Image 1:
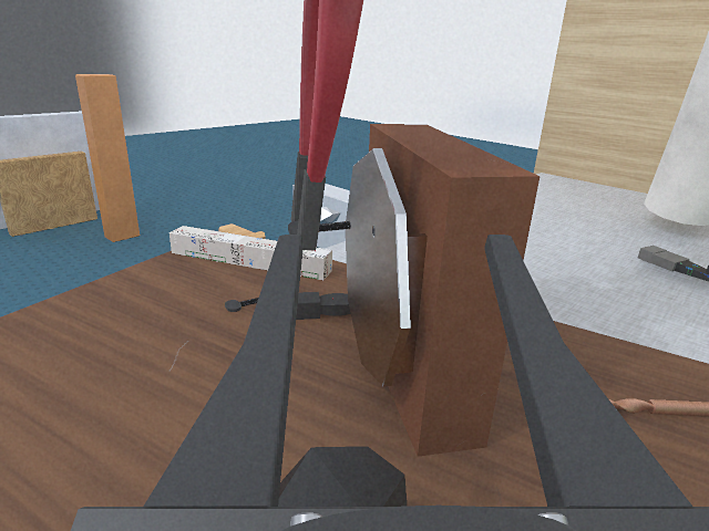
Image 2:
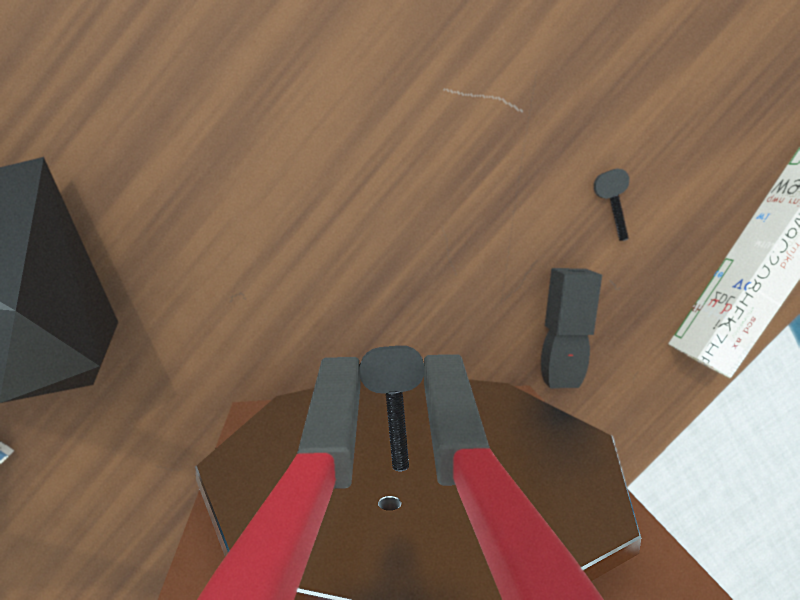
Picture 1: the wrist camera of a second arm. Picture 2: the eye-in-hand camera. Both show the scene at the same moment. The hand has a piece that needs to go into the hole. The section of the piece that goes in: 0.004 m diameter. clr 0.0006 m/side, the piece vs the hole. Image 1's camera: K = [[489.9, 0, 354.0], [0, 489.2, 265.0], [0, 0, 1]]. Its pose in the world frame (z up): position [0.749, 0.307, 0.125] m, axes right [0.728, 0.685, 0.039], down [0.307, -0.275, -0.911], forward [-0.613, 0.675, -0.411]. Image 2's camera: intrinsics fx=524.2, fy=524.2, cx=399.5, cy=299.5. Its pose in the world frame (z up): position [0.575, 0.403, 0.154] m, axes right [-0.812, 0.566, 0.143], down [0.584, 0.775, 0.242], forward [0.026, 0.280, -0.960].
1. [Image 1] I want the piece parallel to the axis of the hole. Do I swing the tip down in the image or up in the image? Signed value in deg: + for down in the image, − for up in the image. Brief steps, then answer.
Tip at x=349, y=224
20 mm back along its center line: x=308, y=229
If it were straight, that would be at x=307, y=226
The difference has a component of 2.8 px down in the image
At about 2.17 px/mm, that's 2.8 / 2.17 = 1.3 mm
Its rear end leans asin(1.3 / 20) = 4° that way, so its tip points up in the image
=> 4
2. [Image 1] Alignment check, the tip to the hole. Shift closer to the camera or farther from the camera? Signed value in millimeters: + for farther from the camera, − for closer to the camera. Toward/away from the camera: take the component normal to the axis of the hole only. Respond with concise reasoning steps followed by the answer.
Image 1: tip at x=349, y=224, hole at x=373, y=231
Image 2: tip at x=400, y=467, hole at x=389, y=503
Let g be the gap along the axis, d the offset away from image 1's camera, and s the offset downward in image 1
s ≈ -3.3 mm
In image 1 it looks 11.1 mm out along the axis: 0.97 g + 0.24 d = 11.1
In image 2 it looks 2.6 mm across the axis (right is positive): 0.89 d - 0.46 s = 2.6
Solving: g = 11.1 mm, d = 1.2 mm
=> -1.2
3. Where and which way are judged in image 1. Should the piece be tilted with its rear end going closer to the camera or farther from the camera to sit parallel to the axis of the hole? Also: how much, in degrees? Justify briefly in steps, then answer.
If it were straight, the piece would be seen about 79° from end-on
It's seen about 75° from end-on
Its rear end leans 79 - 75 = 4° closer to the camera, so its tip points farther from the camera
=> farther, 4°
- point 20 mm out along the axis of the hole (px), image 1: x=332, y=232
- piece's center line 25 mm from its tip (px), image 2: x=391, y=364
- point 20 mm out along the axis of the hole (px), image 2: x=389, y=427
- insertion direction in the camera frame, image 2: [0.00, 0.97, 0.24]
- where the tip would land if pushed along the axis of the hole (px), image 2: x=400, y=509
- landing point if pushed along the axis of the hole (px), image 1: x=372, y=224
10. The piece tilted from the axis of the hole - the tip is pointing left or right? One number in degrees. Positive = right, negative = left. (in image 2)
5
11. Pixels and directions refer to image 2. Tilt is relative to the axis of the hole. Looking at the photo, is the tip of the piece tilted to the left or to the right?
To the right.
